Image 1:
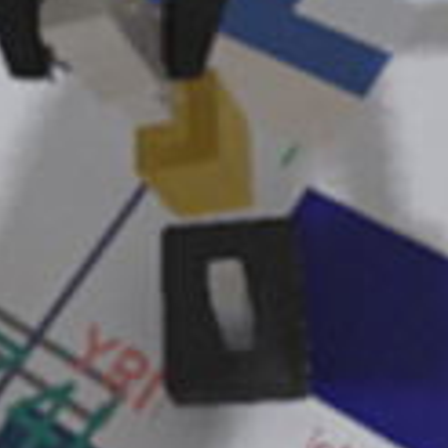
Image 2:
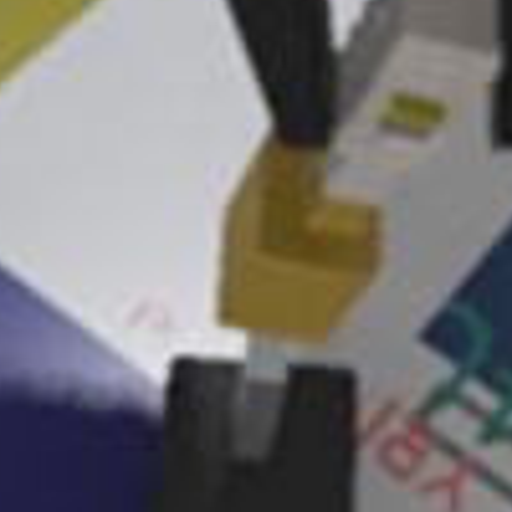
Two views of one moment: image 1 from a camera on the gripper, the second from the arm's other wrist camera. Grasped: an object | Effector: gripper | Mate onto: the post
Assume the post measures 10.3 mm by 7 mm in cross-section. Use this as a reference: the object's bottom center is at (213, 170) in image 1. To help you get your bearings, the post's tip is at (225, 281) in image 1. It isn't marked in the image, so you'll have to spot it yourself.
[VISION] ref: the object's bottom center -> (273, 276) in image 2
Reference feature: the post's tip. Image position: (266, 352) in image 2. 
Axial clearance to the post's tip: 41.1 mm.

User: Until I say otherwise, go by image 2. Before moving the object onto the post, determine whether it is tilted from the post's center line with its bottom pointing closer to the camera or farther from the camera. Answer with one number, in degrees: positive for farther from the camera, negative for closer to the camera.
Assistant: -2
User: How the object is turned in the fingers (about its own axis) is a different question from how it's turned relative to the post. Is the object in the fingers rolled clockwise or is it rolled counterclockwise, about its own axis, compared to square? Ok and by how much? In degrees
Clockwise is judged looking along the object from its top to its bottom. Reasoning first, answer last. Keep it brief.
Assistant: Across its bottom, its midline runs from (217, 265) to (328, 287)
Square in the fingers, that would run from (217, 265) to (328, 286)
So it's rolled about 0°
Final answer: 0 degrees
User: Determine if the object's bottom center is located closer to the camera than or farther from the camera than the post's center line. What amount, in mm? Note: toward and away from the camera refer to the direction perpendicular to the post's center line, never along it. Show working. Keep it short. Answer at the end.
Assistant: Image 2: bottom at (273, 276), post at (266, 352)
Image 1: bottom at (213, 170), post at (225, 281)
Let g be the gap along the axis, d the offset away from image 2's camera, and s the offset to the right in image 2
s ≈ -1.3 mm
In image 2 it looks 10.6 mm out along the axis: 0.43 g + 0.9 d + 0.01 s = 10.6
In image 1 it looks 21.9 mm out along the axis: 0.37 g - 0.87 d + 0.31 s = 21.9
Solving: g = 41.4 mm, d = -8.0 mm
Final answer: 8.0 mm closer
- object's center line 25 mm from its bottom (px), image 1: (169, 112)
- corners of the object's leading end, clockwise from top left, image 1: (173, 134), (250, 119), (255, 208), (175, 220)
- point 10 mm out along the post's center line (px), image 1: (220, 265)
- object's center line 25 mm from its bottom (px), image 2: (330, 188)
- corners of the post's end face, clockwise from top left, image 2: (247, 322), (289, 326), (286, 381), (243, 378)
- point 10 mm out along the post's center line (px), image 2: (272, 325)
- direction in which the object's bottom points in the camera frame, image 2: [-0.38, 0.45, 0.81]
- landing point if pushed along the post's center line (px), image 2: (250, 393)
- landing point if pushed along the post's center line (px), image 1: (233, 249)
